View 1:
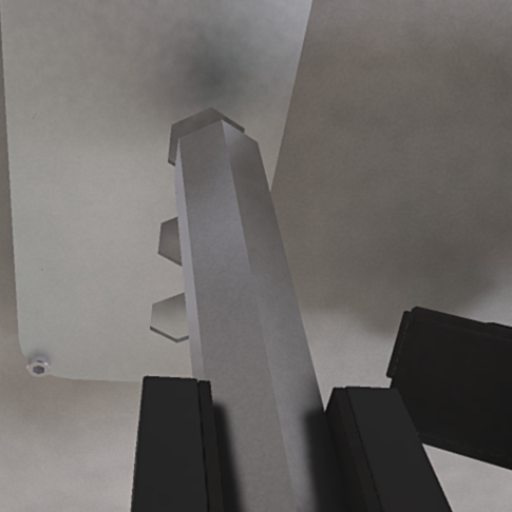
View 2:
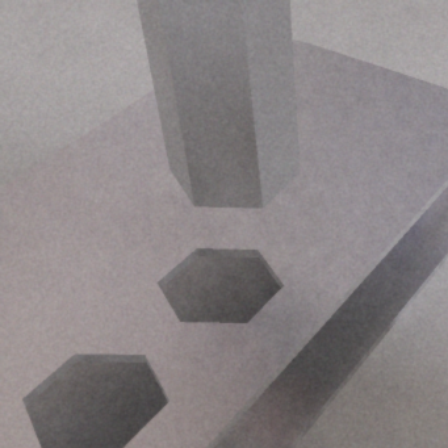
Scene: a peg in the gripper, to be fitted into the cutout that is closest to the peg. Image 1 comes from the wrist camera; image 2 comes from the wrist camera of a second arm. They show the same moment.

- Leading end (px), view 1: (215, 159)
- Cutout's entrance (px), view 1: (205, 145)
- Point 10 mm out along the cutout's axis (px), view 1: (209, 168)
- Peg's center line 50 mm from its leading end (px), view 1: (245, 339)
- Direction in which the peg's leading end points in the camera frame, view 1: [-0.01, -0.70, 0.71]
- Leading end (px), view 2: (235, 171)
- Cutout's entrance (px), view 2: (220, 284)
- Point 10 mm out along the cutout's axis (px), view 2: (214, 232)
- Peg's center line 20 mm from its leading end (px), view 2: (219, 42)
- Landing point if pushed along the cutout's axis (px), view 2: (244, 261)
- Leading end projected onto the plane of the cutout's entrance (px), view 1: (208, 120)
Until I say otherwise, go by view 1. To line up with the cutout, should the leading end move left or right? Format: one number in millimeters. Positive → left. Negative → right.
1
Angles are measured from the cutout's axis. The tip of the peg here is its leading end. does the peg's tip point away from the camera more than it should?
no
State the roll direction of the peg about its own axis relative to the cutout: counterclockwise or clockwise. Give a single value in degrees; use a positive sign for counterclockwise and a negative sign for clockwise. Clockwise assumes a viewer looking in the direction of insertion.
0
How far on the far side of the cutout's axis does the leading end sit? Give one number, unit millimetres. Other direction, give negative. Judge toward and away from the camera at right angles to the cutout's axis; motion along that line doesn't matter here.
-6
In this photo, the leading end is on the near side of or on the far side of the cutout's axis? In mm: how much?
Near side, 6 mm
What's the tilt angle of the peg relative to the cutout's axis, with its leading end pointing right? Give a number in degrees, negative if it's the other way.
0
